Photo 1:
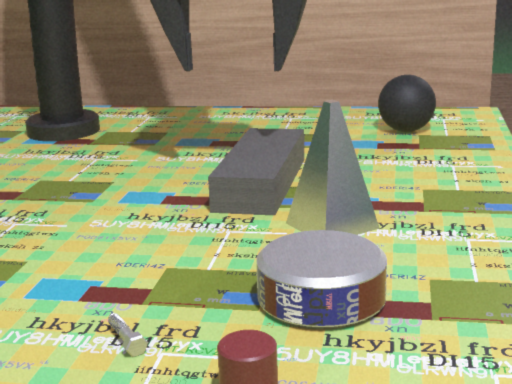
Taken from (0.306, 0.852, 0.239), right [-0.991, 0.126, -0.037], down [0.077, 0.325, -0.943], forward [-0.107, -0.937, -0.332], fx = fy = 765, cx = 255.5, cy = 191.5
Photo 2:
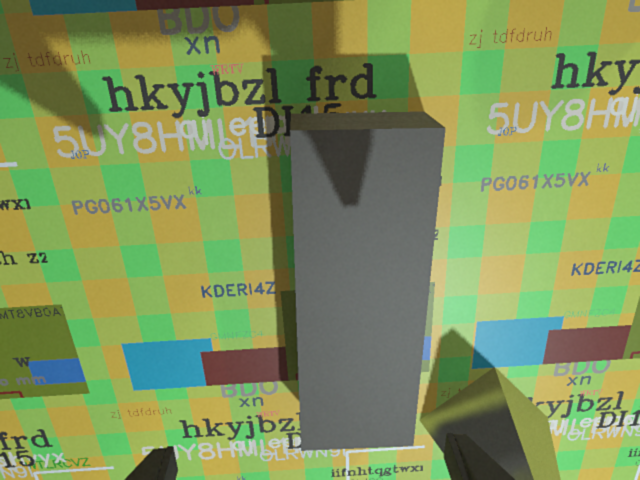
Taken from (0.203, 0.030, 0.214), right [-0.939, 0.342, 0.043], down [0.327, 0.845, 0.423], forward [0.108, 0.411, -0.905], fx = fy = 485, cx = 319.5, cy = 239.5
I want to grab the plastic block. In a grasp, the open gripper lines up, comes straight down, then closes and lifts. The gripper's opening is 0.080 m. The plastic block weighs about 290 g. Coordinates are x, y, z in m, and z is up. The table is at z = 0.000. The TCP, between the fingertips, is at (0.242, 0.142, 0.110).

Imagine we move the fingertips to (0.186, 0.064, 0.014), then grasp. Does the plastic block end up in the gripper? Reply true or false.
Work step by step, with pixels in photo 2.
Open fingertips: (267, 89) and (467, 84)
Their height above the table: 0.014 m
Way in: clear.
Between the pads: nothing. They close 0.007 m to the side of it.
Answer: false

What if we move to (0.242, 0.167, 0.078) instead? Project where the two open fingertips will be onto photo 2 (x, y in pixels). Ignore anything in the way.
(226, 433) and (437, 423)

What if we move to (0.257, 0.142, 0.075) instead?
(160, 390) and (379, 380)

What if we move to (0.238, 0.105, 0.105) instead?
(132, 348) and (422, 337)

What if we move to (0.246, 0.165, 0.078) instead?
(215, 431) and (426, 421)
